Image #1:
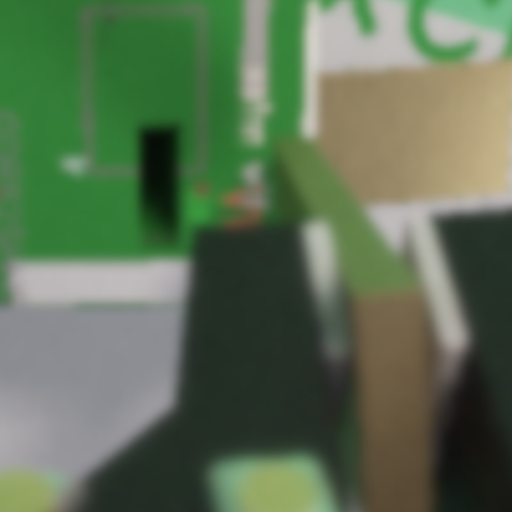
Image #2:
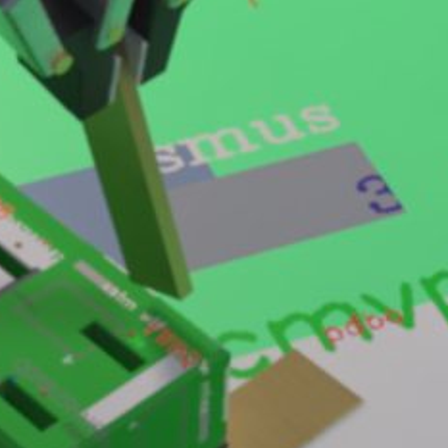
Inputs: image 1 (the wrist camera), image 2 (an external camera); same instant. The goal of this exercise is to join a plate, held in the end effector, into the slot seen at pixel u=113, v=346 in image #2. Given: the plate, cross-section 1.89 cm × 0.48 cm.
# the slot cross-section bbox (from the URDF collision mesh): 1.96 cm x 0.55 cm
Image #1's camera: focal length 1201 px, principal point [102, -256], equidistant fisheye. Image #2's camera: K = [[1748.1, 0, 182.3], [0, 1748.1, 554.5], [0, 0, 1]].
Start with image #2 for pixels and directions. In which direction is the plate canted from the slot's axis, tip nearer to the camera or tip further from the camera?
Nearer

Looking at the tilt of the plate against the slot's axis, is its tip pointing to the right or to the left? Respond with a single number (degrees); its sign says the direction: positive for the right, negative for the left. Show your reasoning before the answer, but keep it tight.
Tip at [161, 286]
50 mm back along its center line: [112, 117]
If it were straight, that would be at [163, 132]
The difference has a component of 50.9 px to the left
At about 4.21 px/mm, that's 50.9 / 4.21 = 12.1 mm
Its tail end leans asin(12.1 / 50) = 14° that way, so its tip points to the right
=> 14

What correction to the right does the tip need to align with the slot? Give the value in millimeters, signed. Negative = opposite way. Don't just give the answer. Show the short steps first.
Tip at [161, 286], slot at [113, 346]
Gap along the axis ≈ 8.4 mm
Pushed straight in, it lands at [161, 310]
Its miss has a component of 48.9 px to the right
Scale that way ≈ 3.85 px/mm
Offset = 48.9 / 3.85 = 12.7 mm
=> -12.7

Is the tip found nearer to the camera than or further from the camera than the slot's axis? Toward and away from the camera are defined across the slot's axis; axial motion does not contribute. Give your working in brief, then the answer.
Image #2: tip at [161, 286], slot at [113, 346]
Image #1: tip at [294, 203], slot at [158, 190]
Let g be the gap along the axis, d the offset away from image #2's camera, and s the offset to the right in image #2
s ≈ 12.7 mm
In image #2 it looks 15.0 mm out along the axis: 0.7 g + 0.72 d - 0.01 s = 15.0
In image #1 it looks 4.0 mm out along the axis: 0.45 g - 0.62 d + 0.65 s = 4.0
Solving: g = 8.3 mm, d = 12.9 mm
=> Further
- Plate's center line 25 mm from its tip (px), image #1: [312, 242]
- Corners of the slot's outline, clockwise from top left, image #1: [138, 128], [178, 127], [178, 248], [139, 250]
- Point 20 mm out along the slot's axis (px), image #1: [165, 258]
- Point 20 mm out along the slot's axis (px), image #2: [111, 289]
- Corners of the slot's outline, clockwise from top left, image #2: [80, 331], [96, 321], [146, 361], [130, 372]
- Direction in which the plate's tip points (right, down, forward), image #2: [0.23, 0.71, 0.67]
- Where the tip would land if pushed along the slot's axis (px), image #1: [286, 177]

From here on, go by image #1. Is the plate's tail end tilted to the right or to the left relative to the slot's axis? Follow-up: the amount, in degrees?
1° left
